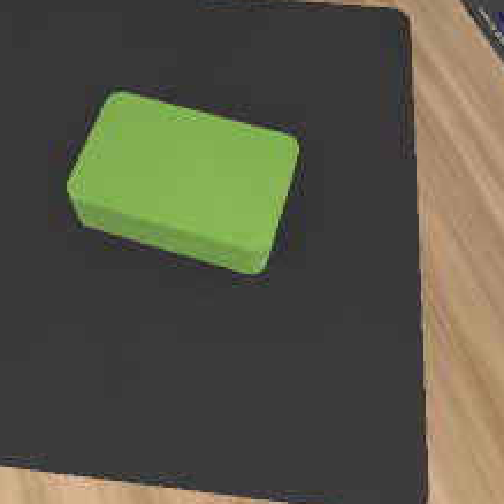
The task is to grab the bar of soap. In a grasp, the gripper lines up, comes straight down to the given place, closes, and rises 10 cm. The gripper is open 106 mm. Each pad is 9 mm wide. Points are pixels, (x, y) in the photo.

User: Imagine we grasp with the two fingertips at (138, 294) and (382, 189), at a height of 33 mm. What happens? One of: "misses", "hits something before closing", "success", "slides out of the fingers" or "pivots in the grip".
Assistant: misses
